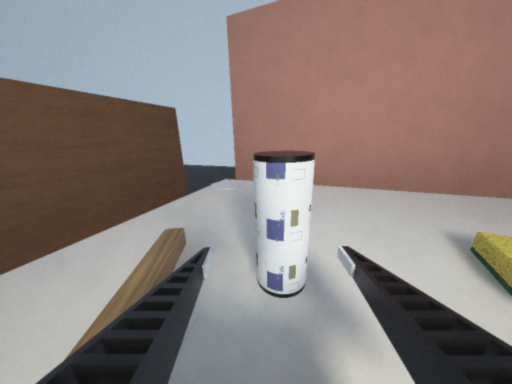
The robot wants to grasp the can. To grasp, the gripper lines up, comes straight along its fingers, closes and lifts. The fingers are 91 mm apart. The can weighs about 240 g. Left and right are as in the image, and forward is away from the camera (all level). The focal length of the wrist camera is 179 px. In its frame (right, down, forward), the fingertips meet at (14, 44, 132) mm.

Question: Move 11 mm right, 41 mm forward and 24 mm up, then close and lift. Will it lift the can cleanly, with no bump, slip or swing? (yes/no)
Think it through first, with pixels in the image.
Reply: Open fingertips: (232, 202) and (332, 200)
Their height above the table: 91 mm
Way in: clear.
The fingers overlap it by 20 mm from their tips.
Width at the pads: 50 mm
Once gripped, the pads press on it about 15° from head-on.
Weight: about 240 g
Center of mass: (281, 222)
The pads can hold that.
Answer: yes

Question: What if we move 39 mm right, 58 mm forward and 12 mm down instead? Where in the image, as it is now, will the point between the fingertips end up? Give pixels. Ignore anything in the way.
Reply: (305, 227)

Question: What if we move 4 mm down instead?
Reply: (275, 255)

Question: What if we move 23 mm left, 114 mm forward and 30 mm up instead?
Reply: (248, 177)

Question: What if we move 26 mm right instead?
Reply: (309, 250)
